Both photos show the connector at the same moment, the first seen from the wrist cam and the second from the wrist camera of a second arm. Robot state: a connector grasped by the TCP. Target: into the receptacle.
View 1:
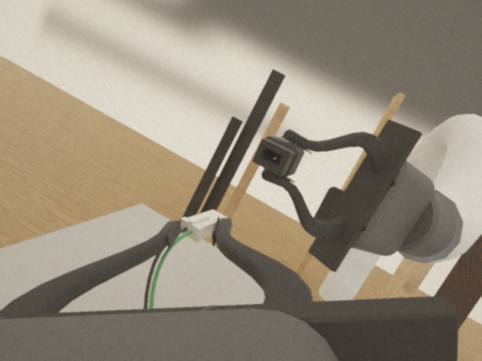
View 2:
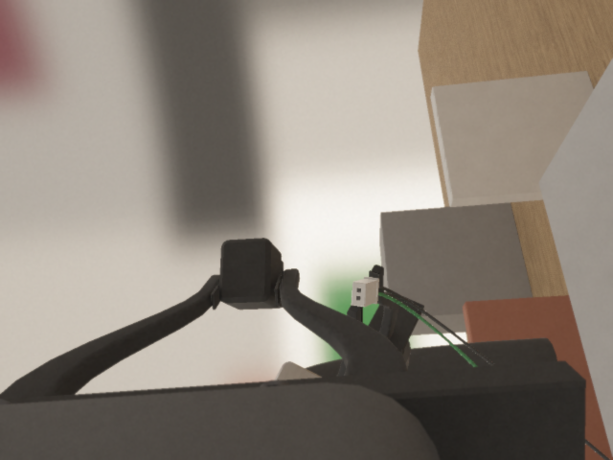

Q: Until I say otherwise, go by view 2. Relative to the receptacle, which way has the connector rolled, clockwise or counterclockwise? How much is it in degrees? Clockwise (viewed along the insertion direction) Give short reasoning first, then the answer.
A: Across its tip, its midline runs from (357, 306) to (359, 282)
Matched to the receptacle, that would run from (359, 306) to (357, 282)
So it's rolled about 10° counterclockwise
Answer: 10° counterclockwise

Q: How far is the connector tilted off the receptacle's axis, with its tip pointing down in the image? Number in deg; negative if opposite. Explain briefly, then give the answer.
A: Tip at (358, 294)
10 mm back along its center line: (366, 291)
If it were straight, that would be at (360, 298)
The difference has a component of 6.5 px up in the image
At about 2.49 px/mm, that's 6.5 / 2.49 = 2.6 mm
Its rear end leans asin(2.6 / 10) = 15° that way, so its tip points down in the image
Answer: 15

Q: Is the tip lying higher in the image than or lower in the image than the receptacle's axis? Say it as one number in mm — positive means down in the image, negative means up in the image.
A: -1.1

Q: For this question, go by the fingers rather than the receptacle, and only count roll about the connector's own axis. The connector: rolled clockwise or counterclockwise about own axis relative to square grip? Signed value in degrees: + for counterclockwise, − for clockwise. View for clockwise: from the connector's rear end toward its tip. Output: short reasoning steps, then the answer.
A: Across its tip, its midline runs from (357, 306) to (359, 282)
Square in the fingers, that would run from (354, 305) to (362, 283)
So it's rolled about 16° clockwise
Answer: -16

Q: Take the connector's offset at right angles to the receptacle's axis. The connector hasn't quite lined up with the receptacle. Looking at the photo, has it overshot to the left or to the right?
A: It has overshot to the right.

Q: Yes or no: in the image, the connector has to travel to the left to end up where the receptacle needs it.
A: Yes

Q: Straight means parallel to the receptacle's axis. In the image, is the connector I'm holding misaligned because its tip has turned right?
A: No

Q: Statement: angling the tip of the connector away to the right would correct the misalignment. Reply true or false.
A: true
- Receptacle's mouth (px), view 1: (271, 157)
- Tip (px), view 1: (220, 219)
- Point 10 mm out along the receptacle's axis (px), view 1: (264, 158)
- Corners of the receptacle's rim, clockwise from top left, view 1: (265, 147), (282, 155), (277, 167), (259, 158)
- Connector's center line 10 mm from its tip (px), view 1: (203, 225)
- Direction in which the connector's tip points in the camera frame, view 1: [0.65, -0.17, 0.74]
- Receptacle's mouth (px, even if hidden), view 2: (265, 284)
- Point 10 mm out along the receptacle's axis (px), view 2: (273, 290)
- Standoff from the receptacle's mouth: 29.9 mm
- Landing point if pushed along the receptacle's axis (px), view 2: (350, 278)
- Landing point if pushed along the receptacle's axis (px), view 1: (245, 208)
